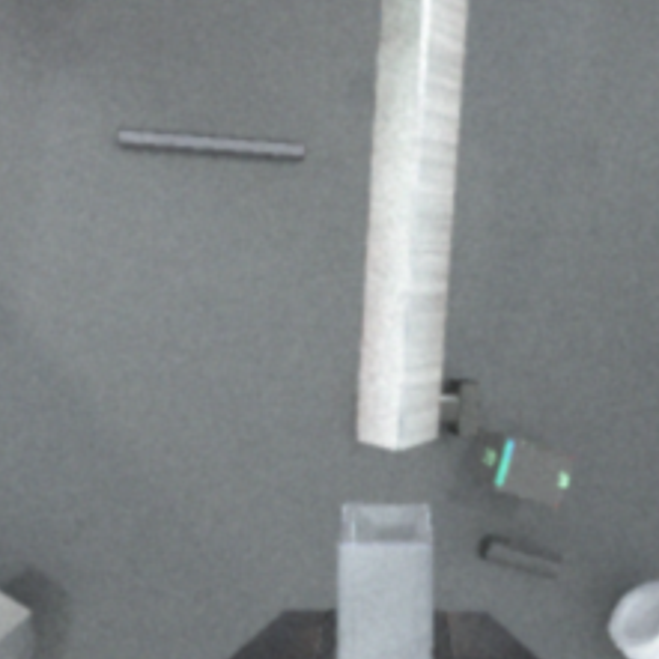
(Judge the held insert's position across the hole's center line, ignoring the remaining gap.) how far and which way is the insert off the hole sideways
1.6 mm right
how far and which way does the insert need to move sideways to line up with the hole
1.6 mm left
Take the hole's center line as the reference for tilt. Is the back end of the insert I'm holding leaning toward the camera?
No.
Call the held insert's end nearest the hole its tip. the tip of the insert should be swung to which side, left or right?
right
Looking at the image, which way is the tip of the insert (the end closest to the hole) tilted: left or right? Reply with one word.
left
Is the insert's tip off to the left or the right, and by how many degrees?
The left, 3.2°
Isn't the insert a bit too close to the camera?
No
